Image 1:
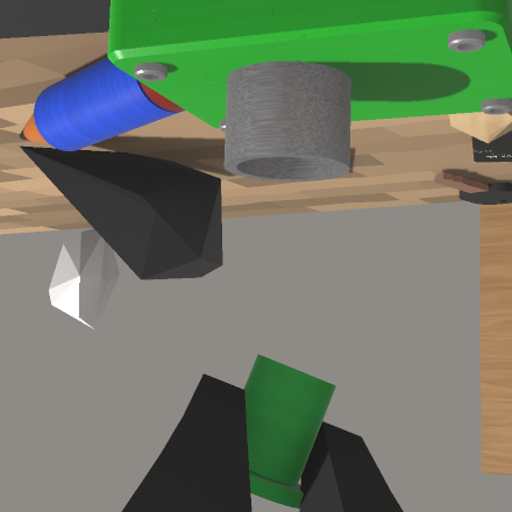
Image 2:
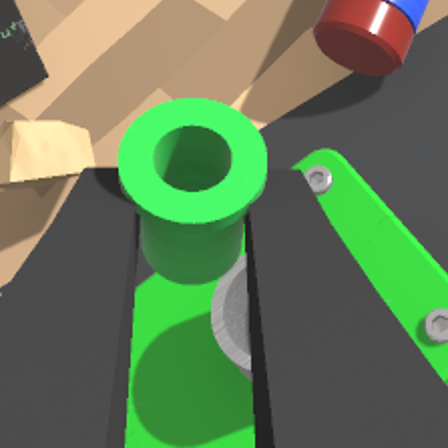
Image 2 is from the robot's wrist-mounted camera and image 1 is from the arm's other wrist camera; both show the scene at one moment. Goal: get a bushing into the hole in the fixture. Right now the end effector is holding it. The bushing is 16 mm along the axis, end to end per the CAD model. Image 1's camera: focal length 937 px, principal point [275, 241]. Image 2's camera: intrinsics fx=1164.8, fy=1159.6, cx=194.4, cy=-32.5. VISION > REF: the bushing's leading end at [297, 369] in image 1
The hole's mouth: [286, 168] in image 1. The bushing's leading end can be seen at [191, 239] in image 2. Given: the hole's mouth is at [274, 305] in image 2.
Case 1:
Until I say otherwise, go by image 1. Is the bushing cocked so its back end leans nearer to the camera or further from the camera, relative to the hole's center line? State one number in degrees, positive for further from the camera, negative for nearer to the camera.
0

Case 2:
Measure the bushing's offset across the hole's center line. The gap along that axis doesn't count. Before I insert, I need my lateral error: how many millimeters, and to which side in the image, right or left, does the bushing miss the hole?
2 mm, right

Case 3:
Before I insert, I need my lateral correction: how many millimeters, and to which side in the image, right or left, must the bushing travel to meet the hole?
2 mm, left

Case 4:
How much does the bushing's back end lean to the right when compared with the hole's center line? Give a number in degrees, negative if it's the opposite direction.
-21

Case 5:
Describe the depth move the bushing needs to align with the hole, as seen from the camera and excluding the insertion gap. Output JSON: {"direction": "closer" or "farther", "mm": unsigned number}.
{"direction": "farther", "mm": 3}

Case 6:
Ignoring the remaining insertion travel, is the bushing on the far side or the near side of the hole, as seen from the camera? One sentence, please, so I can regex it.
It is on the near side.
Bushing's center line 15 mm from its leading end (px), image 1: [255, 474]
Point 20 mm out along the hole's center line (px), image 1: [283, 308]
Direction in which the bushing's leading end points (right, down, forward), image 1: [0.37, -0.92, 0.12]
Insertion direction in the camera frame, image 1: [0.03, -0.99, 0.14]
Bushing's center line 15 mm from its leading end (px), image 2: [192, 165]
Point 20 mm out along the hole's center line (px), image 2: [226, 244]
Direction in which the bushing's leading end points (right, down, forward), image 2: [-0.01, 0.69, 0.73]
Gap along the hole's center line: 28 mm
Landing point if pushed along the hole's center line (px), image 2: [264, 328]
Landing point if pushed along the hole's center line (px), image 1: [301, 165]

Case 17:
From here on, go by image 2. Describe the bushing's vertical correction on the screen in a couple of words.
Move it up
